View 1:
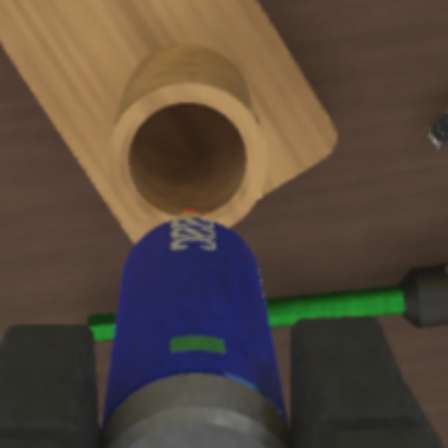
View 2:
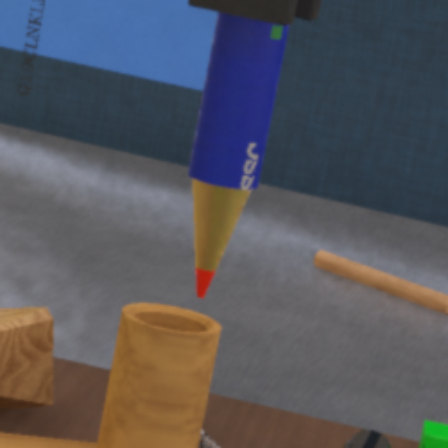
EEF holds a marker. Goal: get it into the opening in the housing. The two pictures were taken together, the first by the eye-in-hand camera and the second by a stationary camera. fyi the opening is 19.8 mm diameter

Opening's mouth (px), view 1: (187, 162)
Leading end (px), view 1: (189, 213)
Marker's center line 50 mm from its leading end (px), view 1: (192, 338)
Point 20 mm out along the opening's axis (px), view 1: (188, 196)
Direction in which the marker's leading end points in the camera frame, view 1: [0.00, -0.21, 0.98]
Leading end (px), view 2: (200, 297)
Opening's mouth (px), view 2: (171, 318)
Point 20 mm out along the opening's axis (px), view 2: (185, 245)
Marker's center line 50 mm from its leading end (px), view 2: (235, 110)
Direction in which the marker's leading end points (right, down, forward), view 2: [-0.17, 0.97, 0.18]
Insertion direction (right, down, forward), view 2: [-0.17, 0.97, 0.18]
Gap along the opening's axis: 7.6 mm
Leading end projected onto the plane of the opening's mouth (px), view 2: (194, 324)
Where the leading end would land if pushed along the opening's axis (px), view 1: (188, 200)
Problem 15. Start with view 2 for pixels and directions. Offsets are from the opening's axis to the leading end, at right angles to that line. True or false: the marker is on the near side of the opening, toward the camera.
True
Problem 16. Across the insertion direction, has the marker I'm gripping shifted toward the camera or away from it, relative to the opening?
It has shifted toward the camera.
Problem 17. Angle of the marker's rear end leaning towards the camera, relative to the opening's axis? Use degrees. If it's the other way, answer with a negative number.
0
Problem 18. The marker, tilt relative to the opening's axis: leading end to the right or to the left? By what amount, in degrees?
0°
